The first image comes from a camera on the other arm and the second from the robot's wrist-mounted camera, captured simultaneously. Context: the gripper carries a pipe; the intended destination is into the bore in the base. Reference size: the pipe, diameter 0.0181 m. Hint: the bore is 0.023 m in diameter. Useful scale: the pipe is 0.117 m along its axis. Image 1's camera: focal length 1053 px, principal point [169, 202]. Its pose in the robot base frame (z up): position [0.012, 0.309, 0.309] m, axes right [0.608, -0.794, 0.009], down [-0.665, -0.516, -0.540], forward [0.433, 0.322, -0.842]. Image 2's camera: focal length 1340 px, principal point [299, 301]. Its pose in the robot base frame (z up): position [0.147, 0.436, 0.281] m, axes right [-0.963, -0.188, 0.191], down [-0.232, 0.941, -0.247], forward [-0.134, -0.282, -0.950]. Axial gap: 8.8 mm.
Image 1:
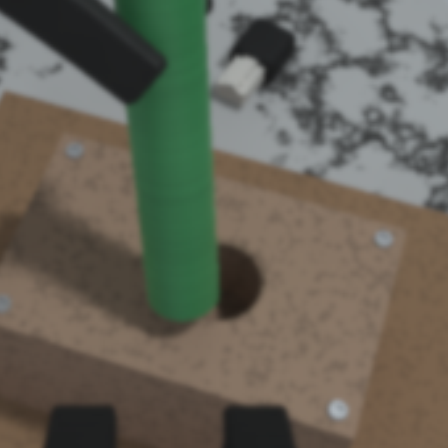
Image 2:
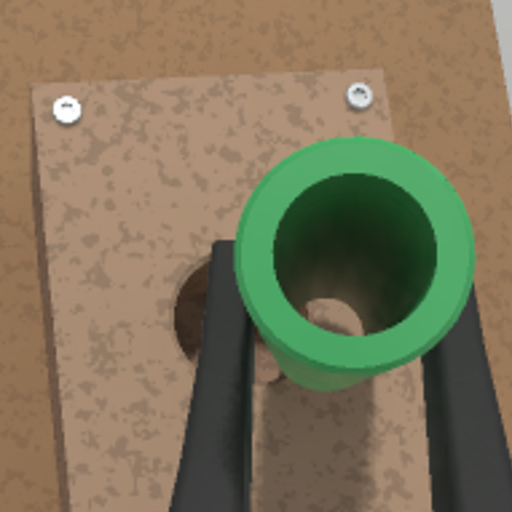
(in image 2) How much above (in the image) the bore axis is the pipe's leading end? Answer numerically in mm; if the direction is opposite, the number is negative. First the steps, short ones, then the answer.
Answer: Leading end at [325, 335], bore at [242, 318]
Gap along the axis ≈ 8.8 mm
Pushed straight in, it lands at [314, 347]
Its miss has a component of 25.9 px down in the image
Scale that way ≈ 5.78 px/mm
Offset = 25.9 / 5.78 = 4.5 mm
Answer: -4.5
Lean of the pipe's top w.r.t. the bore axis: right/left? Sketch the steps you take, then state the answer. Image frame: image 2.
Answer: Leading end at [325, 335]
50 mm back along its center line: [332, 315]
If it were straight, that would be at [408, 248]
The difference has a component of 73.0 px left
At about 7.76 px/mm, that's 73.0 / 7.76 = 9.4 mm
Its top leans asin(9.4 / 50) = 11° that way, so its leading end points right
Answer: Left
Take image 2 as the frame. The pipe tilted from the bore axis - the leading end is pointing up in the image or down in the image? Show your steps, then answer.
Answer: Leading end at [325, 335]
50 mm back along its center line: [332, 315]
If it were straight, that would be at [408, 248]
The difference has a component of 67.0 px down in the image
At about 7.65 px/mm, that's 67.0 / 7.65 = 8.8 mm
Its top leans asin(8.8 / 50) = 10° that way, so its leading end points up in the image
Answer: Up
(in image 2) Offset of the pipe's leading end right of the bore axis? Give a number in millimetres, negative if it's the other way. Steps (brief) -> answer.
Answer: Leading end at [325, 335], bore at [242, 318]
Gap along the axis ≈ 8.8 mm
Pushed straight in, it lands at [314, 347]
Its miss has a component of 71.6 px right
Scale that way ≈ 5.88 px/mm
Offset = 71.6 / 5.88 = 12.2 mm
Answer: 12.2
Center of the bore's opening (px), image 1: [218, 279]
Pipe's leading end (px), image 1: [183, 293]
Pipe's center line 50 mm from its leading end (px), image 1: [170, 140]
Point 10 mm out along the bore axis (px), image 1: [220, 260]
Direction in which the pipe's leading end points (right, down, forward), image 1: [0.06, 0.73, 0.68]
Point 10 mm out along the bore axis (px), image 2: [252, 303]
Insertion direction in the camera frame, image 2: [-0.19, 0.25, 0.95]
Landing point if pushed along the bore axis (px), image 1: [182, 309]
